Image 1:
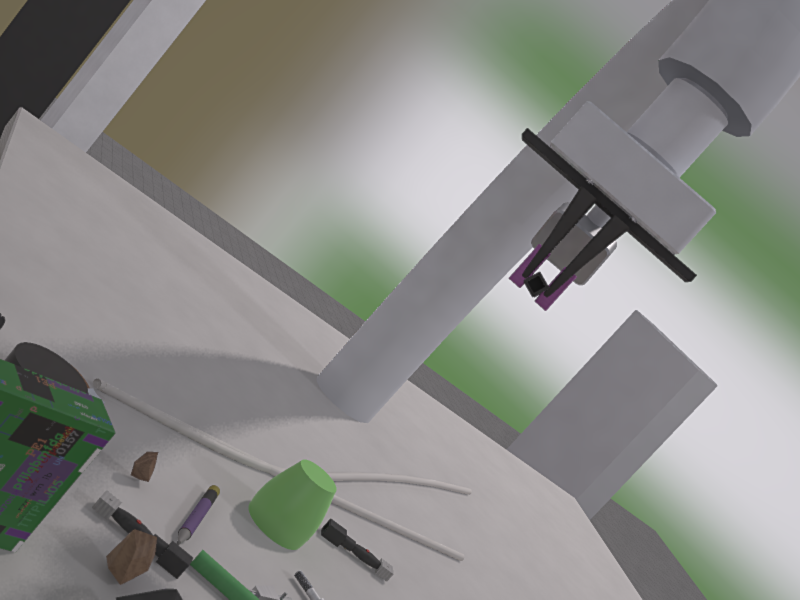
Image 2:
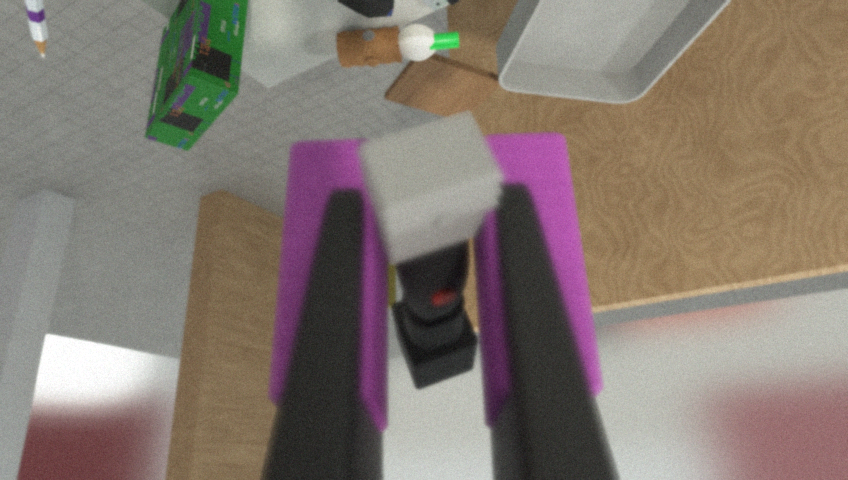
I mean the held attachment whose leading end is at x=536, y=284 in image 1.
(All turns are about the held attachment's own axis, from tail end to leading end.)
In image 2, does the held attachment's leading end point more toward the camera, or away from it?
Away
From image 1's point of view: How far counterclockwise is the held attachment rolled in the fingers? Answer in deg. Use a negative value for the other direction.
-19
